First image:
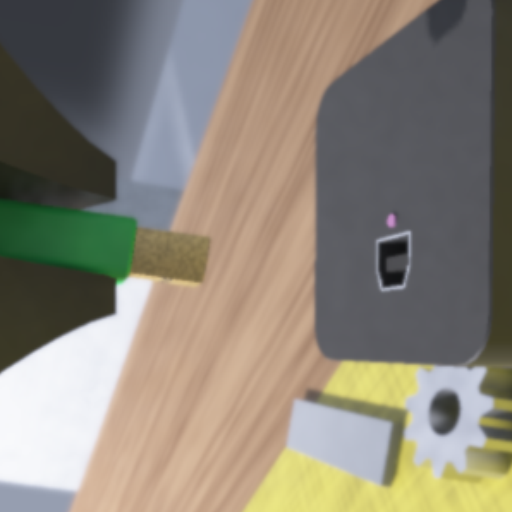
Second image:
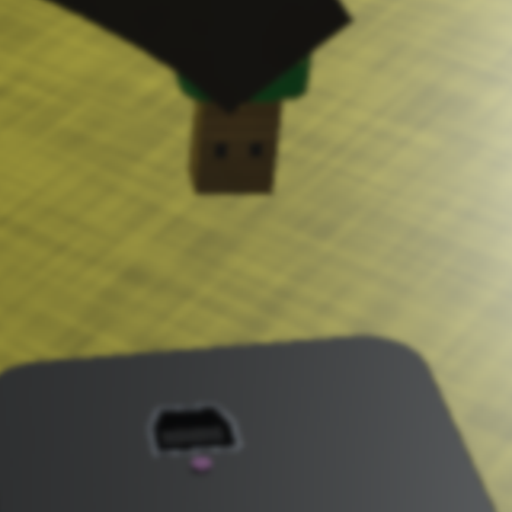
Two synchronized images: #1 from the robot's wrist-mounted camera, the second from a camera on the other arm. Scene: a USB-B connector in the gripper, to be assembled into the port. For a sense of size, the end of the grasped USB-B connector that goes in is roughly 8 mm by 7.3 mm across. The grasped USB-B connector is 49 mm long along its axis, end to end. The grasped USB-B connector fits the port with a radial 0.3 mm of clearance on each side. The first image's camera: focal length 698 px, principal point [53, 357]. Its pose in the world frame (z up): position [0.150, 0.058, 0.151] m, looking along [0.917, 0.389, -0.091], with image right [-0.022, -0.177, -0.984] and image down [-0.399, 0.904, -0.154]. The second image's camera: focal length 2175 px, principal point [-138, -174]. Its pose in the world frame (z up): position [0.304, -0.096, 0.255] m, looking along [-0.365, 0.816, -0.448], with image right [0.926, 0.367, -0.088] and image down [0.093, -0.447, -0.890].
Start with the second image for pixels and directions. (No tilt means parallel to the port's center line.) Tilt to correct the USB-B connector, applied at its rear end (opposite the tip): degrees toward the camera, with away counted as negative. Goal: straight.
-7°
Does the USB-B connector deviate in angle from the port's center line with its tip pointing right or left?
left
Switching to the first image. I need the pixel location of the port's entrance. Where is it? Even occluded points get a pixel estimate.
[393, 262]
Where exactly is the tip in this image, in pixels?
[202, 263]
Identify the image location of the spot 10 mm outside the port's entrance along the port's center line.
[333, 262]
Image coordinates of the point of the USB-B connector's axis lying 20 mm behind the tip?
[81, 246]
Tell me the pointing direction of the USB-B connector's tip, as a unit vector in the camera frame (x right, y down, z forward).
[0.99, 0.14, -0.01]
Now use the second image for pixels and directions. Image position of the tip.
[227, 176]
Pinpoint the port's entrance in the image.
[192, 429]
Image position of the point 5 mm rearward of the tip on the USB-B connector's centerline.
[231, 135]
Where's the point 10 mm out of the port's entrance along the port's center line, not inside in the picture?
[188, 347]
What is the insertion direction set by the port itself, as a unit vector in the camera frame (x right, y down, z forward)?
[0.09, 0.95, 0.30]
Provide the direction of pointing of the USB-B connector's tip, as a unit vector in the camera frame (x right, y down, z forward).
[-0.01, 0.90, 0.44]
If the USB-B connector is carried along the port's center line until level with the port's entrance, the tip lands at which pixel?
[237, 426]
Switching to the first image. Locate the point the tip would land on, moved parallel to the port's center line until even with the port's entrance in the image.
[376, 264]
